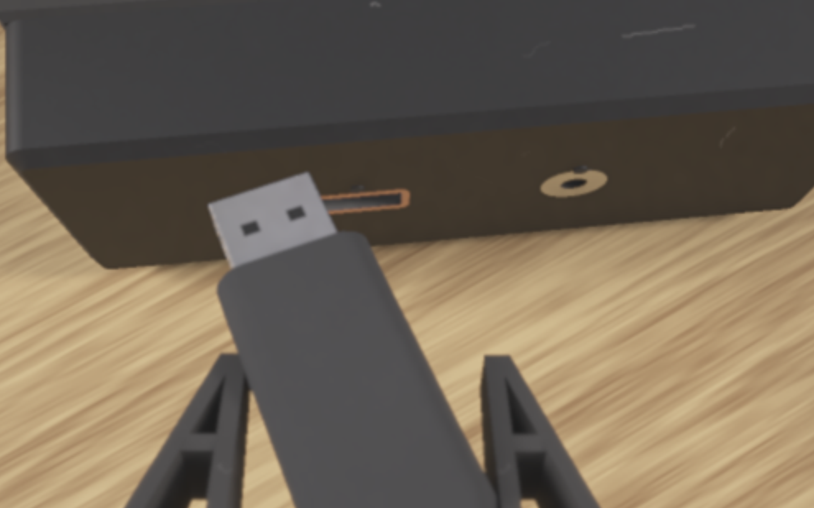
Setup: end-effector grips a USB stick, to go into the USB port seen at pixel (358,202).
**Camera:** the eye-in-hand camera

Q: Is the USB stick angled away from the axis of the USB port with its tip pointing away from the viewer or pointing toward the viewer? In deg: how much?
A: 23 degrees away
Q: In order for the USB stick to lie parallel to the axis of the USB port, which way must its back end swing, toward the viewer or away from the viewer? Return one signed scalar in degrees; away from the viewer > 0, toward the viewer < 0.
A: 23
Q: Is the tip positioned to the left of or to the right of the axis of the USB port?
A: Left
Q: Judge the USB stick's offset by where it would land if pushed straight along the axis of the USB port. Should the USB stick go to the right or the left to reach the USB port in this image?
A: The right
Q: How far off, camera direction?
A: 23 mm too close to the camera.
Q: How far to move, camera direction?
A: 23 mm away from the camera.
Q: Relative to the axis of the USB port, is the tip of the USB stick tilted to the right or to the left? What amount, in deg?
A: 15 degrees left
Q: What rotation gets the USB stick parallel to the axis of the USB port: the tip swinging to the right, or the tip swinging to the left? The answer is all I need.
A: Right
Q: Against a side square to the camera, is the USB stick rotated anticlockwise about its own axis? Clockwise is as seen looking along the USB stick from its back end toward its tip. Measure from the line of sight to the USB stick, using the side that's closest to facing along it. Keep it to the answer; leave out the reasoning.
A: No
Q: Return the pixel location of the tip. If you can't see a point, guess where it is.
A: (261, 200)
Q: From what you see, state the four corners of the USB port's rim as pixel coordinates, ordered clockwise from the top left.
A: (313, 199), (402, 192), (401, 204), (315, 212)
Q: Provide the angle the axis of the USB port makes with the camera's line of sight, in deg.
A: 69
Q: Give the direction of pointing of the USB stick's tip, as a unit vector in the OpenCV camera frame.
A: [-0.38, -0.73, 0.58]
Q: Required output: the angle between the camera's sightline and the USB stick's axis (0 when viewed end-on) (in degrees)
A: 46
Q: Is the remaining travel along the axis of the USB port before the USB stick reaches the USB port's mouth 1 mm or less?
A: No
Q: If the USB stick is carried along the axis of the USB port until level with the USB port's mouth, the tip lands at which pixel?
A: (257, 137)
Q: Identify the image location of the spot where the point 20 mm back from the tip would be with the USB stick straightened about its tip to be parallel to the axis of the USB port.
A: (273, 369)
